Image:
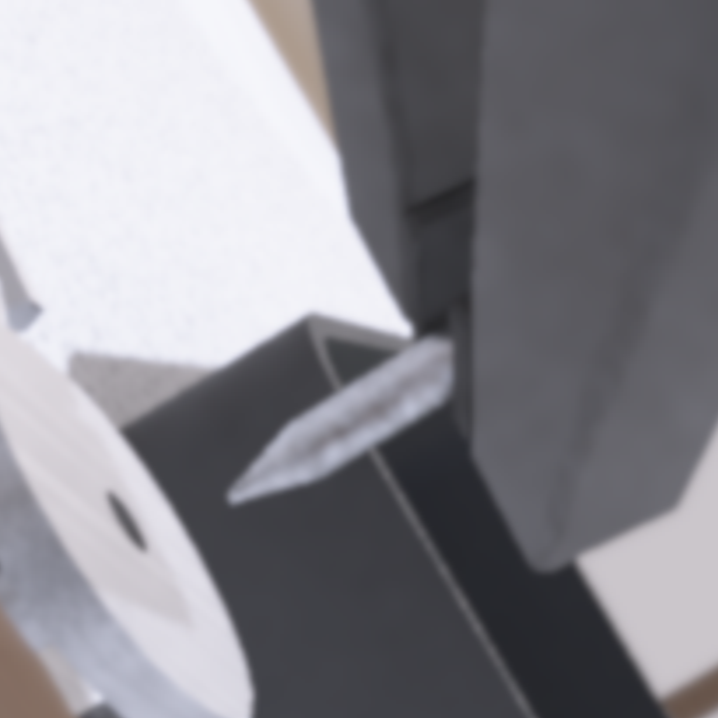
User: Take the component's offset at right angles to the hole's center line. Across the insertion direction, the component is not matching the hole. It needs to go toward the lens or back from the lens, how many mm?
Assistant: Back from the lens, 1.8 mm.
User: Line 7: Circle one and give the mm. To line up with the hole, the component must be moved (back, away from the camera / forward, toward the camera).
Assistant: Back, away from the camera, 1.8 mm
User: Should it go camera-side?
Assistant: No.
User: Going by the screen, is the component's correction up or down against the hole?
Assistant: The correction is up on the screen.
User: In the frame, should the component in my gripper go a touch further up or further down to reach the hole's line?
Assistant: up
